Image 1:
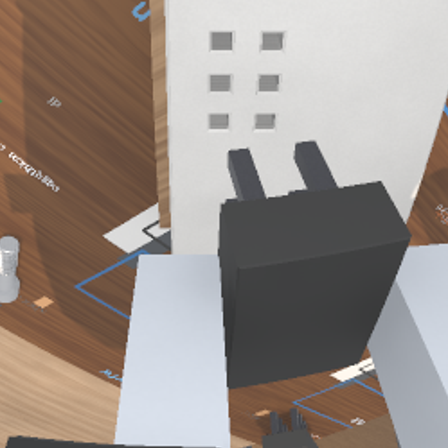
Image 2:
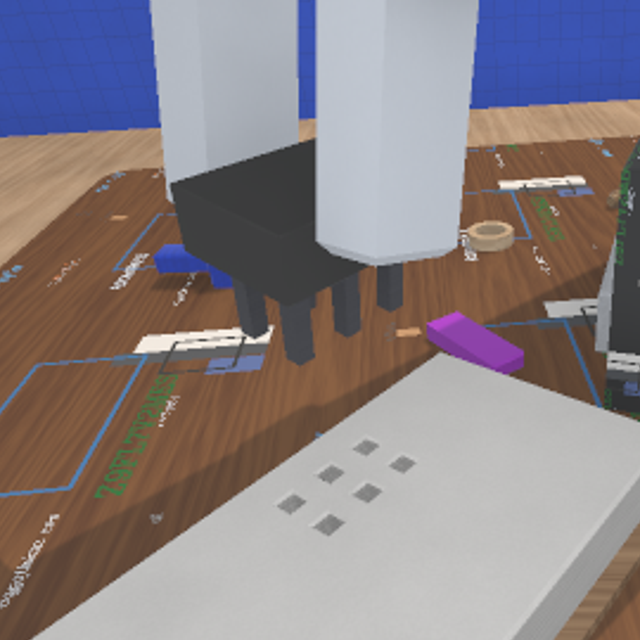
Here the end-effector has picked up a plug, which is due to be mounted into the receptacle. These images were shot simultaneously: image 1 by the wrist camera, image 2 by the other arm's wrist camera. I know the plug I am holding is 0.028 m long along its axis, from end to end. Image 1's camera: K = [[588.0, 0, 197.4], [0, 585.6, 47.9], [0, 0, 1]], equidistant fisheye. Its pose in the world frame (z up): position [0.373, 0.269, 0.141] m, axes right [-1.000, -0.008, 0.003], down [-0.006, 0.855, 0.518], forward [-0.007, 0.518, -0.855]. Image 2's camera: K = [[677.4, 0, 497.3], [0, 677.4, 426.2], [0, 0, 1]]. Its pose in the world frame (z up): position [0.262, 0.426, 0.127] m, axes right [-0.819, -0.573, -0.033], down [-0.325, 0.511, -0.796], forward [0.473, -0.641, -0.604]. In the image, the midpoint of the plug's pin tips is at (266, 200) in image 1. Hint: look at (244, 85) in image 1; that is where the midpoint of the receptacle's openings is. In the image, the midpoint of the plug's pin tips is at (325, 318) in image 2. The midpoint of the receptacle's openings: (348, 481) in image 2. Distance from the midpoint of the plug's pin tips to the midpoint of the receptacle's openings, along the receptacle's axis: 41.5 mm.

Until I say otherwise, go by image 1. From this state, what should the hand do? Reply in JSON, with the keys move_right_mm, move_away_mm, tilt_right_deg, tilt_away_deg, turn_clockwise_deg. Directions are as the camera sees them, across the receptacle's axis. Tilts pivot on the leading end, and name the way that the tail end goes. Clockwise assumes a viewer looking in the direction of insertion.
{"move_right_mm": -1.4, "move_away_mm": 2.1, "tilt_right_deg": -9, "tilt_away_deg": -1, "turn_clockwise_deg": 0}
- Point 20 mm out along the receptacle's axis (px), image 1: (251, 137)
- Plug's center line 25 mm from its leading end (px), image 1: (303, 309)
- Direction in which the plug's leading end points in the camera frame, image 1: [-0.16, -0.51, 0.85]
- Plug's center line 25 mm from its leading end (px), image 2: (315, 195)
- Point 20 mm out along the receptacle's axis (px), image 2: (332, 411)
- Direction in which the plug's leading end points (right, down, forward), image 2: [-0.10, 0.74, 0.67]
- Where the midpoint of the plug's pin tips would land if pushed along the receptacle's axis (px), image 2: (358, 477)
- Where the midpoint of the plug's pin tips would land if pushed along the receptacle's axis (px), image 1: (249, 77)
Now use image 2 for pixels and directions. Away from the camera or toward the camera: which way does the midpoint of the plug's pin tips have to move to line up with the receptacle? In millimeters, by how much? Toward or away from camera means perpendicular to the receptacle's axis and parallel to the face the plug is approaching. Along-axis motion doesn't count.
Toward, 0.5 mm
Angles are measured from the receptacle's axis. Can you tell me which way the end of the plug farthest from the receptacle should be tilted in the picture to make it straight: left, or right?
Left
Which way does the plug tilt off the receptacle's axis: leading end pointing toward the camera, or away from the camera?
Away
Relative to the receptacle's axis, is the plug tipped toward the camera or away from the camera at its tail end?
Toward
